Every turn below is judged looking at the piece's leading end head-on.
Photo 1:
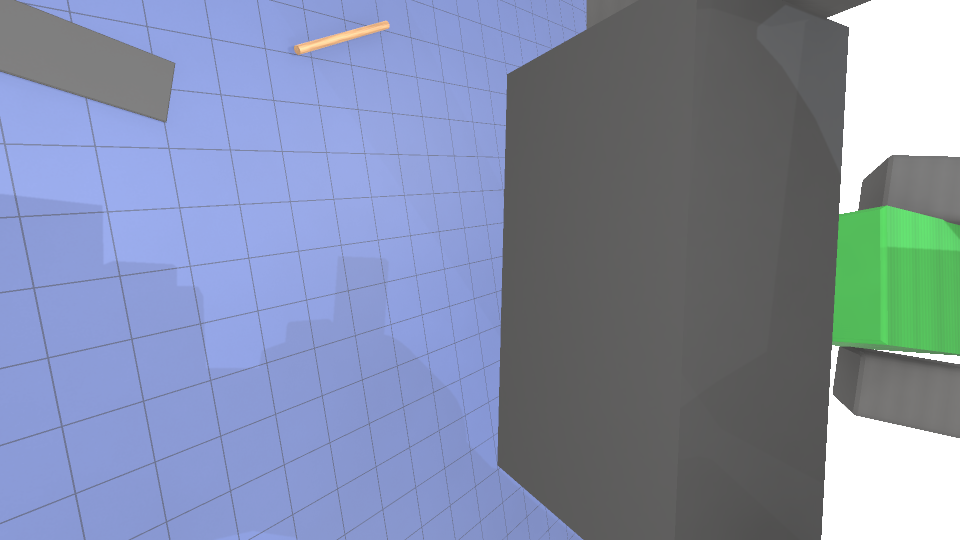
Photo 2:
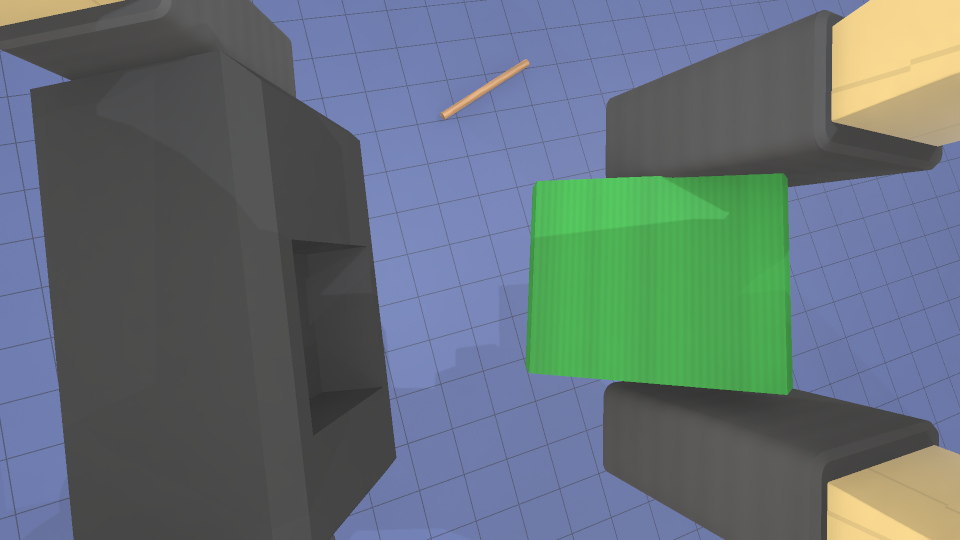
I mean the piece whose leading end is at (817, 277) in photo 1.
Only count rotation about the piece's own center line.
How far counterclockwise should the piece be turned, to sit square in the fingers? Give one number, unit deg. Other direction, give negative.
-8
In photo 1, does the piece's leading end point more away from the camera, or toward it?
Toward
